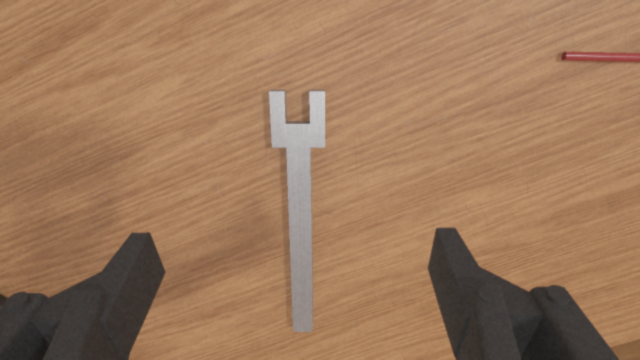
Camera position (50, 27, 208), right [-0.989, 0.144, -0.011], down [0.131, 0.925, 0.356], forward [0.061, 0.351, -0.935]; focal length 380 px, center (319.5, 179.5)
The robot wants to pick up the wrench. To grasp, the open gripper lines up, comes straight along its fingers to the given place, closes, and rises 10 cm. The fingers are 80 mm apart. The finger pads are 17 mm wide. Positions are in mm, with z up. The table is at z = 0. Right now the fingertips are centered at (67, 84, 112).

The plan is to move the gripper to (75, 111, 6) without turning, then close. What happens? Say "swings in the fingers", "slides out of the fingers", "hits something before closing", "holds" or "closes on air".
holds
